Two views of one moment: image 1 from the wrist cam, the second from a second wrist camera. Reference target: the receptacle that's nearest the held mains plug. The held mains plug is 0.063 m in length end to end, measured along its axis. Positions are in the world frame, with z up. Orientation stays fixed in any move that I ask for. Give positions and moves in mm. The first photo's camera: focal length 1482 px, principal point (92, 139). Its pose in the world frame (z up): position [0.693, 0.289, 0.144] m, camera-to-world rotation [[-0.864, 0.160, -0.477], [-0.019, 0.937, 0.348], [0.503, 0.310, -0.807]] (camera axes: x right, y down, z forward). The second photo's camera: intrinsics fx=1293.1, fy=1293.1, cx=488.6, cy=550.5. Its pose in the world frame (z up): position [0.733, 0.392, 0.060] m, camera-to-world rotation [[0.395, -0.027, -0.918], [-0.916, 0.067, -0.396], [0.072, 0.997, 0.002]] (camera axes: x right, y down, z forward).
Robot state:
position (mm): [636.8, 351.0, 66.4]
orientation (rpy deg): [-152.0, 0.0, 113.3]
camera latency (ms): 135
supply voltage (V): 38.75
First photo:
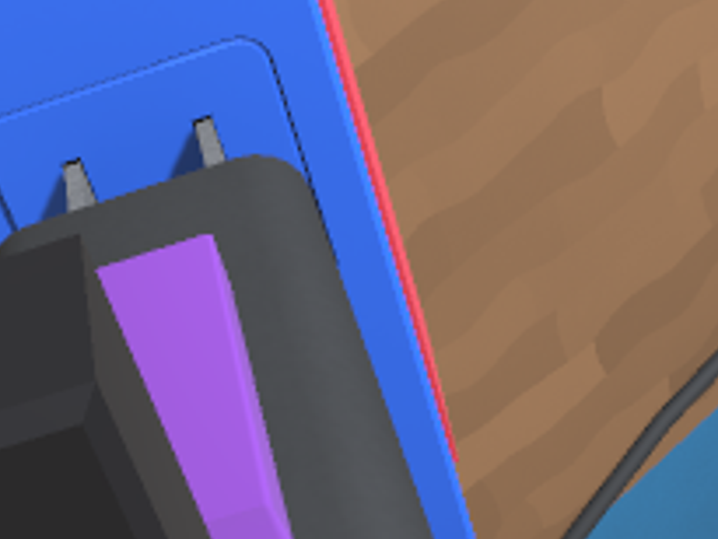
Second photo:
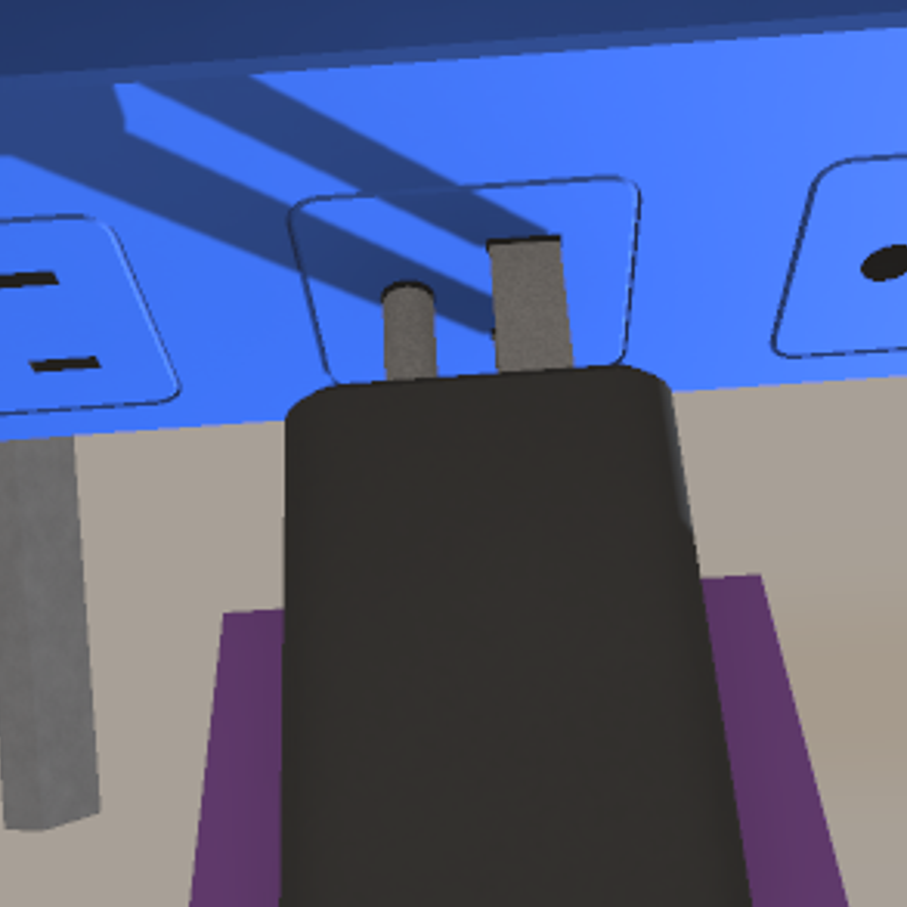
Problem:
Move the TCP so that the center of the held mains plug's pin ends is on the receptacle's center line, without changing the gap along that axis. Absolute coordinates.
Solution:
[636.9, 351.1, 66.4]
